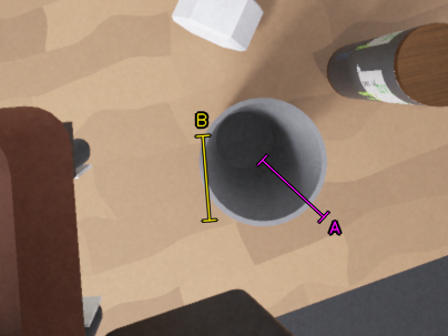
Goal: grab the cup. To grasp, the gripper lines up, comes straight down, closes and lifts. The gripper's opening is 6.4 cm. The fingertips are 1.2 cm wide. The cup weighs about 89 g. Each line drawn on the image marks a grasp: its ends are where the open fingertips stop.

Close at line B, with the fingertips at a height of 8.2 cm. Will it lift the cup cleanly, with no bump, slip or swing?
No.
